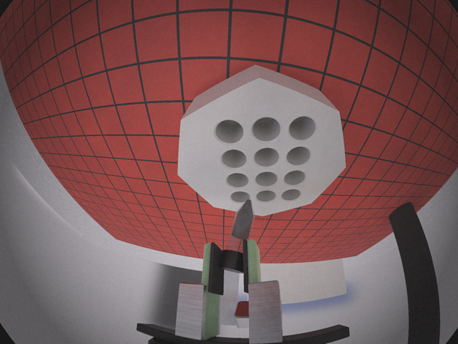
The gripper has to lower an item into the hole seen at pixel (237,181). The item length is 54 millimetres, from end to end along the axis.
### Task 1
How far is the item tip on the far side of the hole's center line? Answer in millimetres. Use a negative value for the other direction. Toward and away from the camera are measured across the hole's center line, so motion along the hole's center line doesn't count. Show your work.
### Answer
Tip at (249, 199), hole at (237, 181)
Gap along the axis ≈ 10.8 mm
Pushed straight in, it lands at (249, 188)
Its miss has a component of 6.5 px away from the camera
Scale that way ≈ 0.82 px/mm
Offset = 6.5 / 0.82 = 7.9 mm
Answer: 7.9

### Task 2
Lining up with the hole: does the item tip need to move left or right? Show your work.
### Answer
Tip at (249, 199), hole at (237, 181)
Gap along the axis ≈ 10.8 mm
Pushed straight in, it lands at (249, 188)
Its miss has a component of 11.7 px right
Scale that way ≈ 1.29 px/mm
Offset = 11.7 / 1.29 = 9.1 mm
Answer: Left

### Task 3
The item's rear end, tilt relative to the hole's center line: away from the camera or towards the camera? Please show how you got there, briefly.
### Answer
If it were straight, the item would be seen about 56° from end-on
It's seen about 60° from end-on
Its rear end leans 60 - 56 = 4° away from the camera, so its tip points towards the camera
Answer: Away
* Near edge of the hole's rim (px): (237, 174)
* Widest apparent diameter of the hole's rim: 22 px
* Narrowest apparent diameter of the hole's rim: 14 px
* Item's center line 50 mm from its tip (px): (232, 264)
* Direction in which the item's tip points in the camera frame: [0.26, -0.75, 0.61]
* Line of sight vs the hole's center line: 50 degrees
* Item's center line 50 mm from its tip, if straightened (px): (247, 265)
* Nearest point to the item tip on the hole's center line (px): (236, 192)
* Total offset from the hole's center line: 12.1 mm
